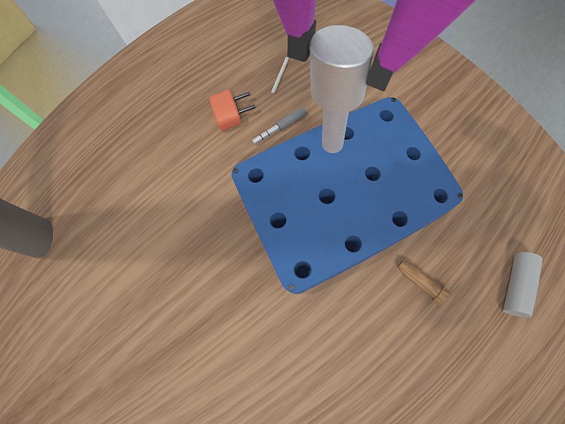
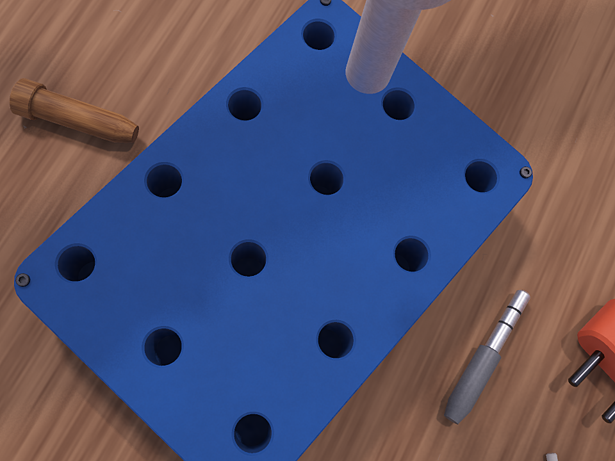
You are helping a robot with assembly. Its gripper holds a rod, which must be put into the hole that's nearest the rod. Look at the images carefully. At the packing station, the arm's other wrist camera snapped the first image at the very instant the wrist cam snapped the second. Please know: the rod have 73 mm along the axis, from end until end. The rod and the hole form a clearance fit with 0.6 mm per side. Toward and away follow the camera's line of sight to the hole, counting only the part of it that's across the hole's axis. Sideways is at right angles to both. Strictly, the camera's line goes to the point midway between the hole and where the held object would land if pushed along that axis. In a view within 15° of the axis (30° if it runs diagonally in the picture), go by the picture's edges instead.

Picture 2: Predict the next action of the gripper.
It's lined up and straight, so guide it straight in.
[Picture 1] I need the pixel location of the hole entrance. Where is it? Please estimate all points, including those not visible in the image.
[327, 195]
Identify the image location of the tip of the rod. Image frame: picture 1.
[332, 143]
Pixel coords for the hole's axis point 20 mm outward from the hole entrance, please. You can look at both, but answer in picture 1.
[328, 186]
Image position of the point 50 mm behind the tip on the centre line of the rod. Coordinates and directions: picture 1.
[338, 84]
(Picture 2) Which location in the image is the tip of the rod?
[368, 73]
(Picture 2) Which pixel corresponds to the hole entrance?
[327, 178]
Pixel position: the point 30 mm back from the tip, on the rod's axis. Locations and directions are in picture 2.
[393, 5]
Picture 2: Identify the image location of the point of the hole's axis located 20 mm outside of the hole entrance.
[334, 159]
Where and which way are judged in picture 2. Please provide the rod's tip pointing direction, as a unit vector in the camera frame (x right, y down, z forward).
[-0.09, 0.24, 0.97]
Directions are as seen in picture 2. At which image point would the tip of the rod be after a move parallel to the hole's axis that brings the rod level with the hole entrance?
[327, 177]
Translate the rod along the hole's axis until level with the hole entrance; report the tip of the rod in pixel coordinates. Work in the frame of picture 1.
[326, 195]
